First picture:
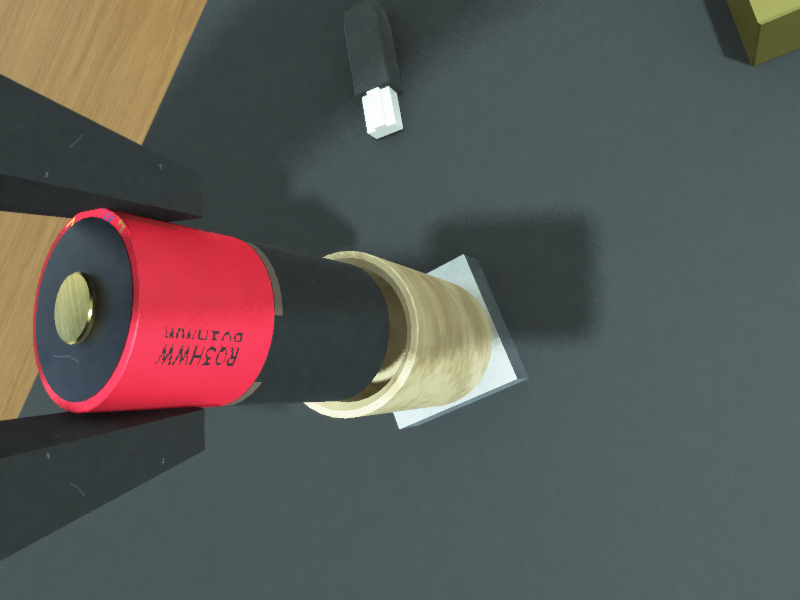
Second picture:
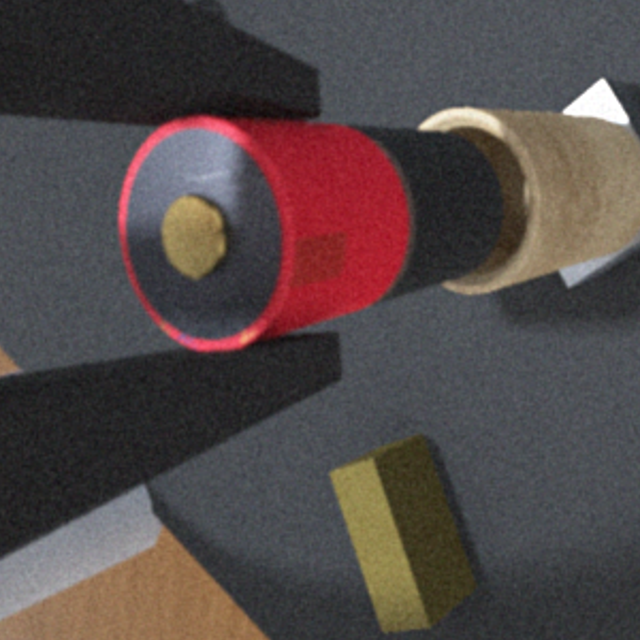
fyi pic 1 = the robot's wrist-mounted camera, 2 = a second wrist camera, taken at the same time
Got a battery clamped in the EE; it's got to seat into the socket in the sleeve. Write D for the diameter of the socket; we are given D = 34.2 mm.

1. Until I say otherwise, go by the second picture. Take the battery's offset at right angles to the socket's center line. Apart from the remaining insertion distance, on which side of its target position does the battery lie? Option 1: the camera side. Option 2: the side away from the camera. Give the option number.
2
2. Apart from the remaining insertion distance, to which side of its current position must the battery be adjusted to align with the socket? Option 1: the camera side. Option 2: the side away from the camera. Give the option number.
1
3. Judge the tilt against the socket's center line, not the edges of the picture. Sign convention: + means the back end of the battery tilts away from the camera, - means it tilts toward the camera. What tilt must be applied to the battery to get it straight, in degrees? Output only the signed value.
+9.5
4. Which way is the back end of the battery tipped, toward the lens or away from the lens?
Toward the lens
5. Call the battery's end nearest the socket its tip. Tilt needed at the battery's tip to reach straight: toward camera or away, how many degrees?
Toward, 9.5°
